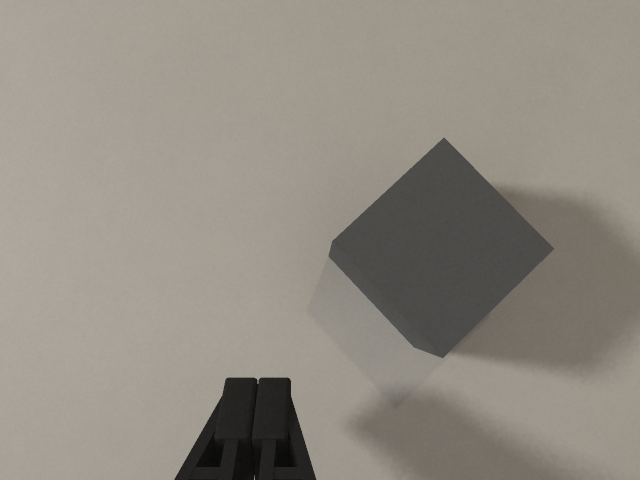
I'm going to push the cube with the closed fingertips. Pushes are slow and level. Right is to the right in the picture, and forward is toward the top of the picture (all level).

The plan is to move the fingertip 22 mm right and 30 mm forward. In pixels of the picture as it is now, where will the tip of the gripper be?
[365, 250]

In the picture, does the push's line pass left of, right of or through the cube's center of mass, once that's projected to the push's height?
Left of it

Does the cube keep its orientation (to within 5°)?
No.
